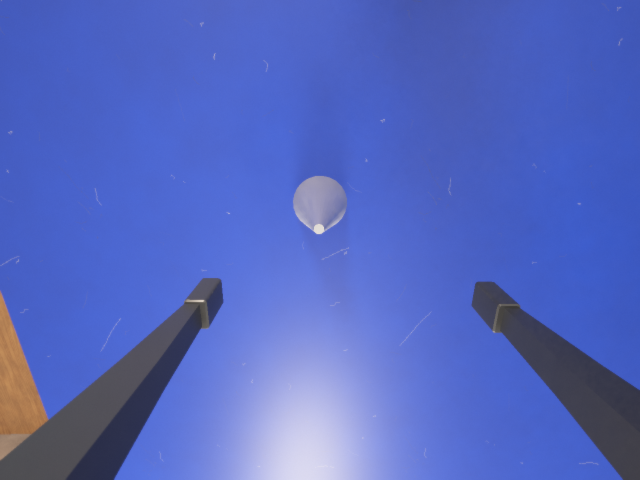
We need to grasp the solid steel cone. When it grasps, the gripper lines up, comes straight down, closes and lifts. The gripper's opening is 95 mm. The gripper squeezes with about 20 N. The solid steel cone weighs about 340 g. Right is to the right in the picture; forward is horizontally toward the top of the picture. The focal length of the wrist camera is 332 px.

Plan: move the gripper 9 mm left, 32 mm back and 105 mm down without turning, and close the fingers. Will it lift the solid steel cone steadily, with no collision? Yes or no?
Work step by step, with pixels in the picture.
Open fingertips: (257, 262) and (390, 264)
Their height above the table: 48 mm
Way in: clear.
Between the pads: nothing. They close 20 mm to the side of it.
Answer: No

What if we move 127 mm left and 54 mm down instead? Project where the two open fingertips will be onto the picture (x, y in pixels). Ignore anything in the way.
(17, 243) and (193, 245)

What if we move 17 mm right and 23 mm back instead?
(271, 342) and (507, 345)

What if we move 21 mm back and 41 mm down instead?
(249, 291) and (433, 293)

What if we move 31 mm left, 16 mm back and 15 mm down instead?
(166, 307) and (382, 310)

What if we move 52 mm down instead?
(251, 245) and (430, 247)

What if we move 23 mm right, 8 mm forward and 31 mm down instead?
(290, 244) and (496, 246)

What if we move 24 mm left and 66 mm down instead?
(214, 237) and (381, 239)

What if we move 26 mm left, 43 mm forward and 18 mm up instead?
(101, 183) and (429, 187)
